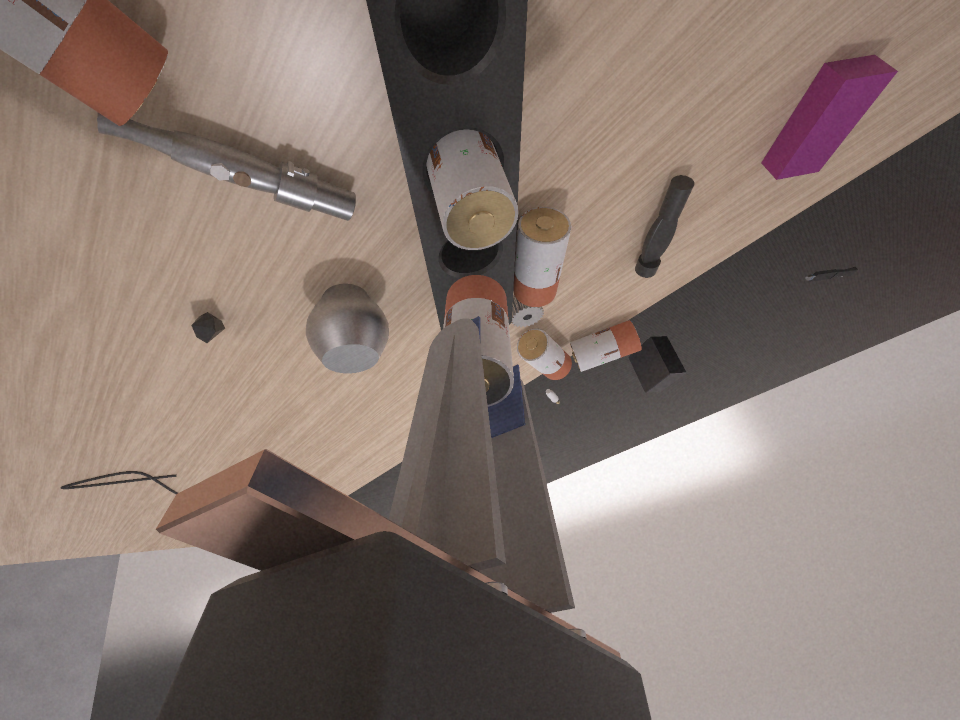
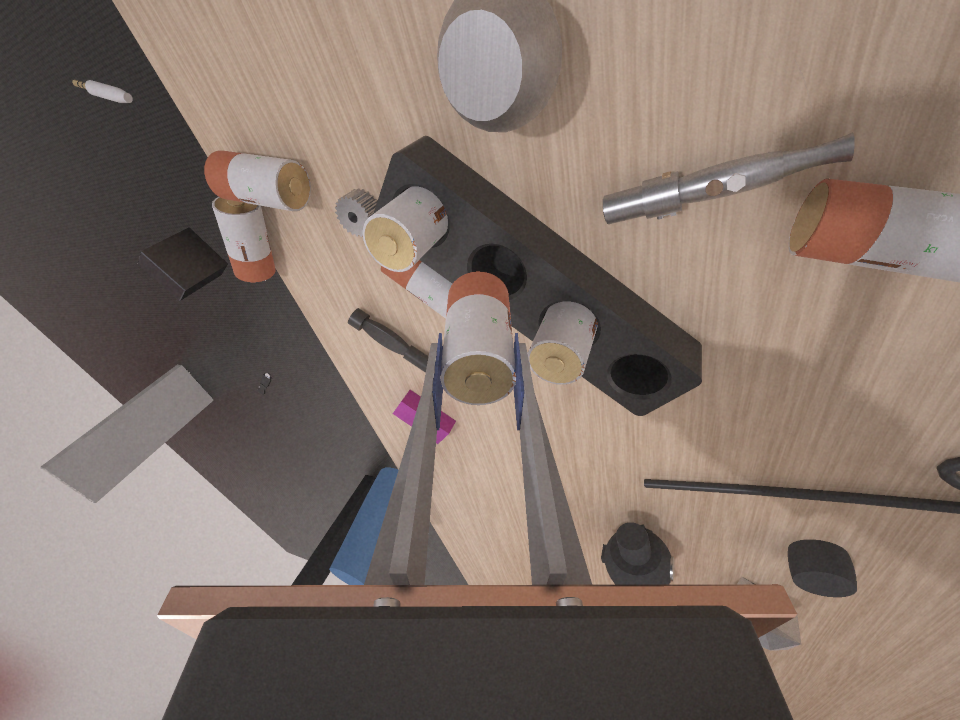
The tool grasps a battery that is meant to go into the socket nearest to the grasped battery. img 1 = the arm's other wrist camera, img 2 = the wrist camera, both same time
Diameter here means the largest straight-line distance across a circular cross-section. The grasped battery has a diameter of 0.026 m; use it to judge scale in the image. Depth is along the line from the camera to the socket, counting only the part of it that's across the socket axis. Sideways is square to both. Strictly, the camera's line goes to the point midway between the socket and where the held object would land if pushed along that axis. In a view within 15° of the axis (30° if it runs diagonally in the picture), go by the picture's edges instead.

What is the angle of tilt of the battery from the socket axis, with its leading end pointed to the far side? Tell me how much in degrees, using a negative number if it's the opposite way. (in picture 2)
12
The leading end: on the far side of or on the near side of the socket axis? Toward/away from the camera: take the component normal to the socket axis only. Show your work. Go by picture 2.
Picture 2: leading end at (478, 298), socket at (496, 273)
Picture 1: leading end at (476, 300), socket at (471, 255)
Let g be the gap along the axis, d the offset away from picture 2's camera, and s the offset to the right in picture 2
s ≈ -0.4 mm
In picture 2 it looks 12.7 mm out along the axis: 0.59 g + 0.81 d = 12.7
In picture 1 it looks -3.3 mm across the axis (right is positive): 0.99 d + 0.13 s = -3.3
Solving: g = 26.0 mm, d = -3.3 mm
=> Near side
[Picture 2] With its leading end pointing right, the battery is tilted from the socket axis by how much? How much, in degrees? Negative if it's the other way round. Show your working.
Leading end at (478, 298)
50 mm back along its center line: (478, 380)
If it were straight, that would be at (424, 375)
The difference has a component of 46.3 px right
At about 2.91 px/mm, that's 46.3 / 2.91 = 15.9 mm
Its back end leans asin(15.9 / 50) = 19° that way, so its leading end points left
=> -19
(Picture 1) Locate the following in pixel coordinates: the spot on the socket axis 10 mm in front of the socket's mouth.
(475, 271)
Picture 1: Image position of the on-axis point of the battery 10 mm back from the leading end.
(476, 314)
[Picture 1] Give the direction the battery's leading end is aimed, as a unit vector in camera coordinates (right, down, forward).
[0.00, -0.68, 0.73]
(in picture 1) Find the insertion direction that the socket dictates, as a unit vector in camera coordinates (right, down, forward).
[-0.22, -0.85, 0.47]
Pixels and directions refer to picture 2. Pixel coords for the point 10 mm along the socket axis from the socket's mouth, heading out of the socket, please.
(488, 284)
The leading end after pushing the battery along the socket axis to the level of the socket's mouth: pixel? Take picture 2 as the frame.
(498, 268)
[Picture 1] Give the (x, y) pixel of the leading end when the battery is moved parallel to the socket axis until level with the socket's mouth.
(464, 257)
